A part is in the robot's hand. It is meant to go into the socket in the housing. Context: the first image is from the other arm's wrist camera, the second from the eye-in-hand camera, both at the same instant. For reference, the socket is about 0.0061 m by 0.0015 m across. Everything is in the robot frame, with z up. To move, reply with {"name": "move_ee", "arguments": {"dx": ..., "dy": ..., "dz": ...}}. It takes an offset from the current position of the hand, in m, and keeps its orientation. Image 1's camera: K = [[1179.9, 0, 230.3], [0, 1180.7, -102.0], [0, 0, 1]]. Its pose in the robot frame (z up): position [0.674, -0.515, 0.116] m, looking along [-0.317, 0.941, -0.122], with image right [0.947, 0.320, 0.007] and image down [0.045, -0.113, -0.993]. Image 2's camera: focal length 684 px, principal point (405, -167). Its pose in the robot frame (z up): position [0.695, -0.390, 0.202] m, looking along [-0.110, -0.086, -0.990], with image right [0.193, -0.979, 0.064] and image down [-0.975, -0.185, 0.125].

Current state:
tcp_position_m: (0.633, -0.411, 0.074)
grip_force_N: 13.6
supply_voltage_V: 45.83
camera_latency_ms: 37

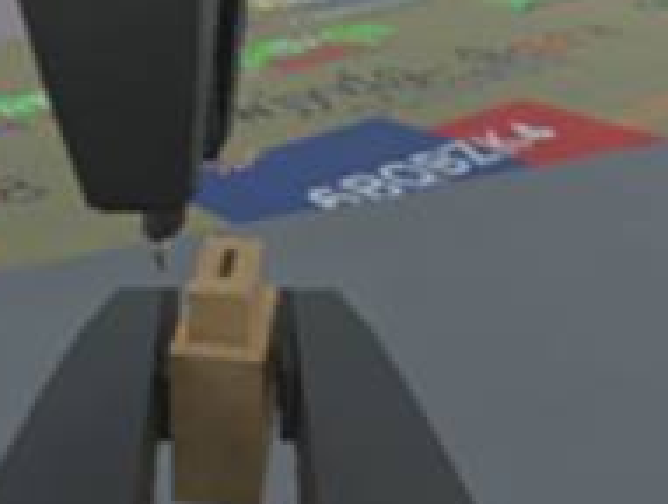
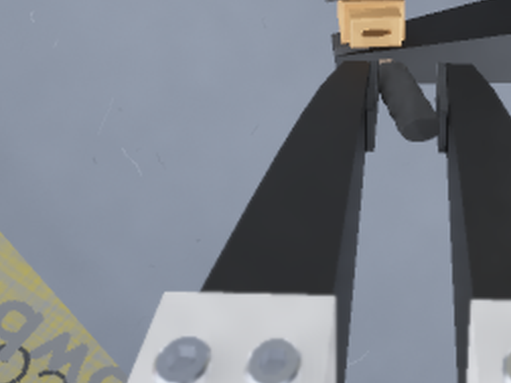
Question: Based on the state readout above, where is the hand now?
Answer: (0.633, -0.411, 0.074)
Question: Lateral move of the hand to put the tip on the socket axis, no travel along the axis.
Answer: {"name": "move_ee", "arguments": {"dx": 0.006, "dy": 0.002, "dz": 0.000}}
